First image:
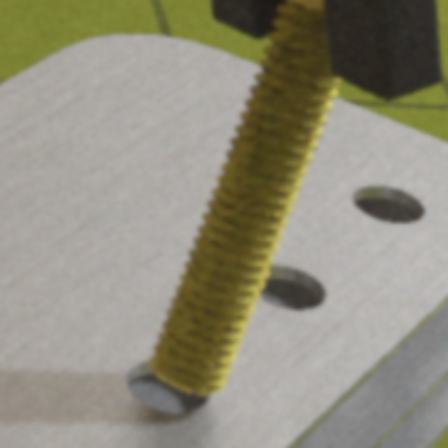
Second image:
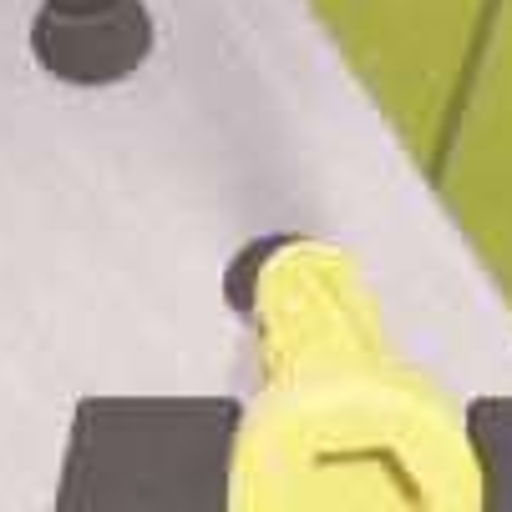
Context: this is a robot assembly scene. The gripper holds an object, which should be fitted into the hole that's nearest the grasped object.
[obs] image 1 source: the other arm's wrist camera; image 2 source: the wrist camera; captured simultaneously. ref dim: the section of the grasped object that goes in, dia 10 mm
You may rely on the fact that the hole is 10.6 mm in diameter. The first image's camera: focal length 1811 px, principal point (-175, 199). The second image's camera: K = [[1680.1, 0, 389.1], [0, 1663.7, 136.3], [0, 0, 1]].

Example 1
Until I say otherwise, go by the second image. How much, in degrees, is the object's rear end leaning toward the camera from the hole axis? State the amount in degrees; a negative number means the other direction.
+16

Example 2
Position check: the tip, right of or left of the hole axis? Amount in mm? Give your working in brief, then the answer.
Tip at (307, 289), hole at (278, 283)
Gap along the axis ≈ 3.2 mm
Pushed straight in, it lands at (301, 274)
Its miss has a component of 24.9 px right
Scale that way ≈ 10.57 px/mm
Offset = 24.9 / 10.57 = 2.4 mm
So: 2.4 mm right
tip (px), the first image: (185, 375)
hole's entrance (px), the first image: (168, 385)
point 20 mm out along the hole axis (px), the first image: (196, 254)
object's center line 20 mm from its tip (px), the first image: (240, 231)
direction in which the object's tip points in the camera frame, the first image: [-0.26, 0.90, 0.35]
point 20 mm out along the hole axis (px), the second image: (318, 390)
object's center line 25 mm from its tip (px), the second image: (324, 364)
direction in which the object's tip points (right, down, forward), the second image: [-0.10, -0.15, 0.98]
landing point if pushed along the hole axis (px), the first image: (181, 396)

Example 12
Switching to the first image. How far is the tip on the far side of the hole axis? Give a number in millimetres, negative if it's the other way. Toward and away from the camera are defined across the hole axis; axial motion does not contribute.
-1.5

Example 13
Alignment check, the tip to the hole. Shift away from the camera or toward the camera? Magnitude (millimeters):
1.5 mm away

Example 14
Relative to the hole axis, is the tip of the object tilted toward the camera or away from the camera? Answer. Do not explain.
toward
